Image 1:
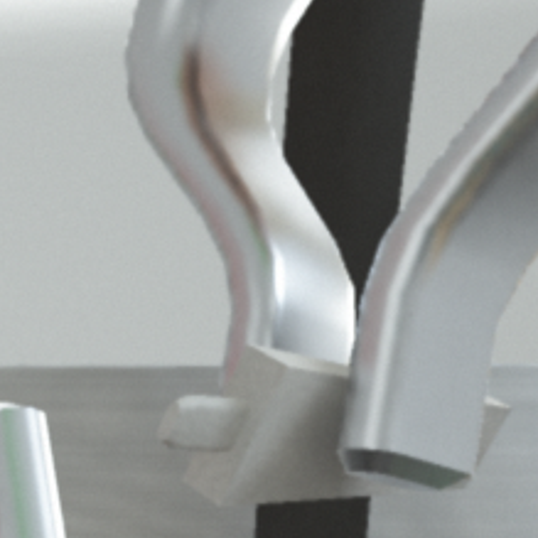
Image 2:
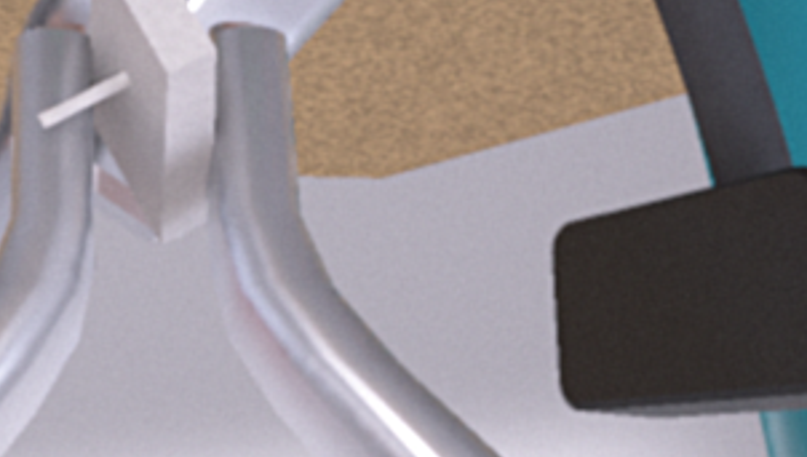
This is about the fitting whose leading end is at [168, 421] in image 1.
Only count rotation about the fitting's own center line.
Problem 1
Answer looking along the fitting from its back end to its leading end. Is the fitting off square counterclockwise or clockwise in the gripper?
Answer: Counterclockwise
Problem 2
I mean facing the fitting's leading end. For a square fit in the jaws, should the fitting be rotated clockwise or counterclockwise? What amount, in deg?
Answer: Counterclockwise, 27°
